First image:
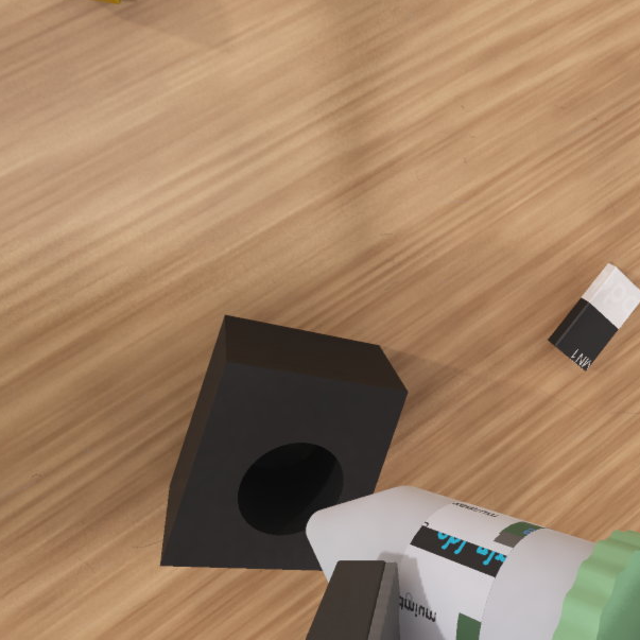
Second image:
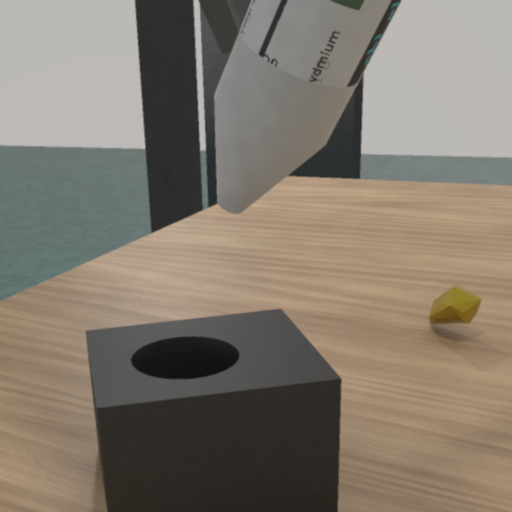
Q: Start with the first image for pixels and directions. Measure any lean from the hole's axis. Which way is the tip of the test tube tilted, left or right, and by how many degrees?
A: Left, 29 degrees
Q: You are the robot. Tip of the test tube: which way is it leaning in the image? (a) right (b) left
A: b
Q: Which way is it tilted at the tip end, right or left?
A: left
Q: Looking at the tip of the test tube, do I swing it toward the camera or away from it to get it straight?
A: Toward
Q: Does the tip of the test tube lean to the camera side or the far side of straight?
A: It leans to the far side, by 7°.
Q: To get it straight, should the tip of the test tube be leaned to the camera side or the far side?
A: Lean it 7° to the camera side.
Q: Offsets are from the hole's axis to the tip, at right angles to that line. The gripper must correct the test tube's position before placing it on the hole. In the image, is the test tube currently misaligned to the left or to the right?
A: To the right
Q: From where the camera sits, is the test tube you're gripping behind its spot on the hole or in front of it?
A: In front
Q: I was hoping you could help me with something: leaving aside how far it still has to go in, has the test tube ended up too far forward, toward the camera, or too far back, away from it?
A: forward
